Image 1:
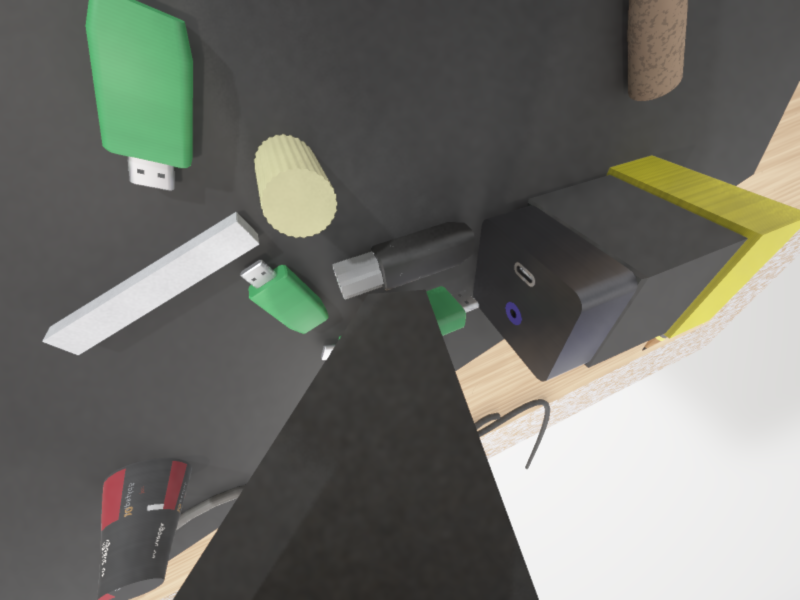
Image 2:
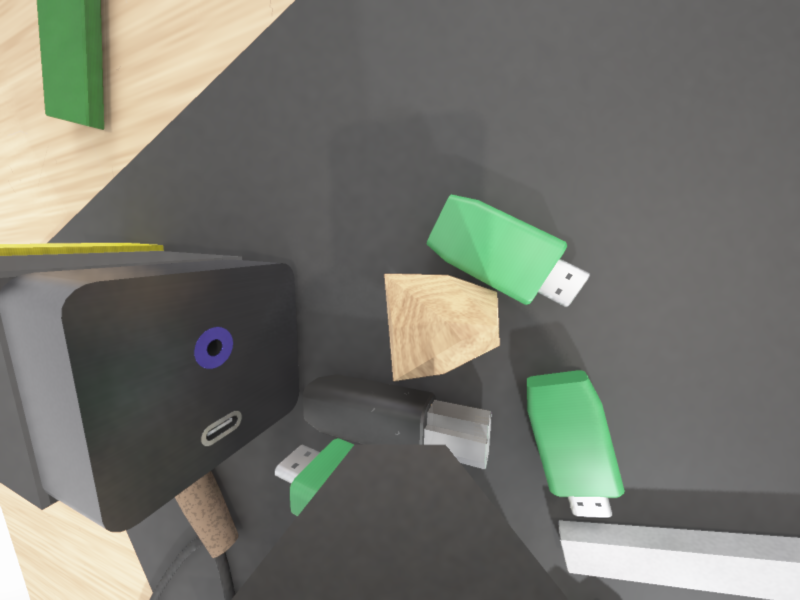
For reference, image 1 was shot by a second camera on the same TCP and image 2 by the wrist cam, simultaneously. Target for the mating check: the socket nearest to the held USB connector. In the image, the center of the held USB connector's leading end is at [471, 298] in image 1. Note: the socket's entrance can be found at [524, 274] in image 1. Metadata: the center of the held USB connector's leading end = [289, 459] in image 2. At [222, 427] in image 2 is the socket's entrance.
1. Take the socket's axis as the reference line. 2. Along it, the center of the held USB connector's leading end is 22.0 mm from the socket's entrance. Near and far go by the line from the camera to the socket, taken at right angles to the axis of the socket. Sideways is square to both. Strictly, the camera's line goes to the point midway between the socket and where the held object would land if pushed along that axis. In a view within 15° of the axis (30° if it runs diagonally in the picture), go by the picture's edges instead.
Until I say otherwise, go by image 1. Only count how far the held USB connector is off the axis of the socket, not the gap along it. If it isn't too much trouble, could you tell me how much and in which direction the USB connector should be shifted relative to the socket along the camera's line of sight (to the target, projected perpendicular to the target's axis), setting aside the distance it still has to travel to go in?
1.3 mm away from the camera
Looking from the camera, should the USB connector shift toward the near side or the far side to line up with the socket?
Far side
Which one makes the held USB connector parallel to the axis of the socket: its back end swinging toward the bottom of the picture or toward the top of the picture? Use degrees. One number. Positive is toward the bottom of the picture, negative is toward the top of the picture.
-1
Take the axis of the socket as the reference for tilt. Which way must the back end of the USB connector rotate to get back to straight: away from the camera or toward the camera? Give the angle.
Away from the camera, 4°
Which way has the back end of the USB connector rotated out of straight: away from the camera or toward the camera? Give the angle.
Toward the camera, 4°
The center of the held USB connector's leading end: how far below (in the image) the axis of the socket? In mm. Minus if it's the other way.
1.6
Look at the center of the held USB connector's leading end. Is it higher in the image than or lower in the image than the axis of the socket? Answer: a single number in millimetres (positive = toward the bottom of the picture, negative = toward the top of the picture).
1.6
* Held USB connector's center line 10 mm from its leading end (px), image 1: [445, 308]
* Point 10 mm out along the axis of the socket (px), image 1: [499, 283]
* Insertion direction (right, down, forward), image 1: [0.93, -0.32, 0.21]
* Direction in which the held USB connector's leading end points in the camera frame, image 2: [-0.90, -0.15, 0.40]
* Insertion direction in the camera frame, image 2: [-0.93, -0.10, 0.36]
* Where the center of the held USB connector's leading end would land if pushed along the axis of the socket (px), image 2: [214, 432]
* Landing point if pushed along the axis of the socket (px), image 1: [528, 278]
